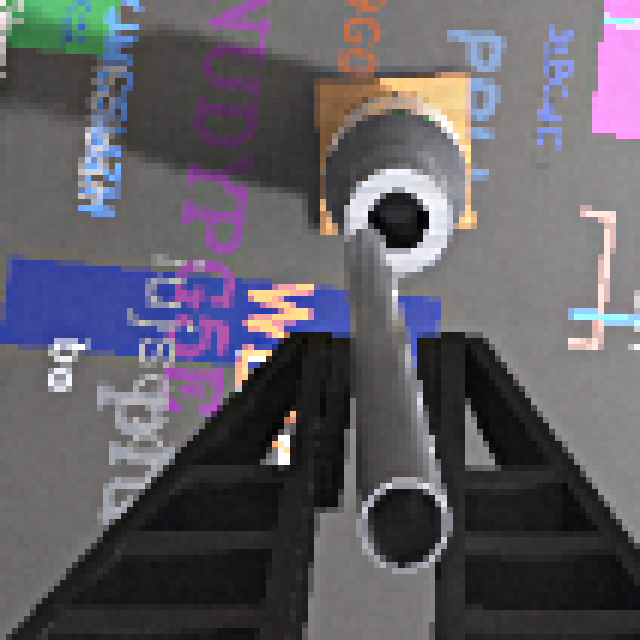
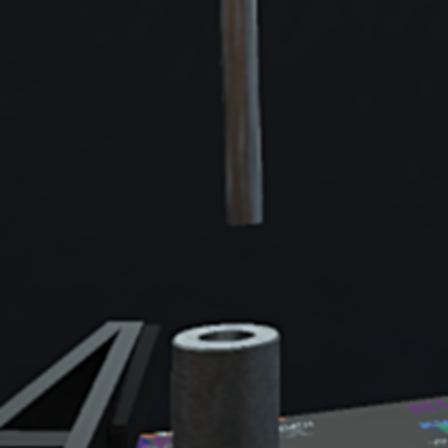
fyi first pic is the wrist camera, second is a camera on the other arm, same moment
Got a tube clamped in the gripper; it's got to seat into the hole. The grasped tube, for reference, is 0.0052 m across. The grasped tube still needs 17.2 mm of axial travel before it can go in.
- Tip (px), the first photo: (366, 247)
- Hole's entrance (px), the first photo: (398, 221)
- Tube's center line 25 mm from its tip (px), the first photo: (369, 273)
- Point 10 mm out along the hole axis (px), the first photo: (398, 231)
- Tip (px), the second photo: (244, 222)
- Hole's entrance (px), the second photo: (226, 336)
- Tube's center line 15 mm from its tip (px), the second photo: (241, 119)
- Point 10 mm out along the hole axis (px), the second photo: (226, 268)
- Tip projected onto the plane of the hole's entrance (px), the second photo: (243, 340)
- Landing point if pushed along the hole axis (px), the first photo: (367, 229)
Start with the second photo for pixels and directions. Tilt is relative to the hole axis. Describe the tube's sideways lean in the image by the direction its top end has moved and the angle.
Left, 2.0°
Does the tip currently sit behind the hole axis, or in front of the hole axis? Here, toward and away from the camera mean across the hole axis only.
In front
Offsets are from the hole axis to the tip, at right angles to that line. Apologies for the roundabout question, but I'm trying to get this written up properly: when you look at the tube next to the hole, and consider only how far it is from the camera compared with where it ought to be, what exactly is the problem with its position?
It's too close to the camera
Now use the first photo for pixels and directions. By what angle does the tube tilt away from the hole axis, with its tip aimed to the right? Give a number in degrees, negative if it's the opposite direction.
-1.6
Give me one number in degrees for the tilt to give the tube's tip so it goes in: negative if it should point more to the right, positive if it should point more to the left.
-1.6°
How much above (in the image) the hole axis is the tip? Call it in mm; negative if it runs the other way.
-1
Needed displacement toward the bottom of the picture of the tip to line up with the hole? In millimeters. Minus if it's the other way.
-1
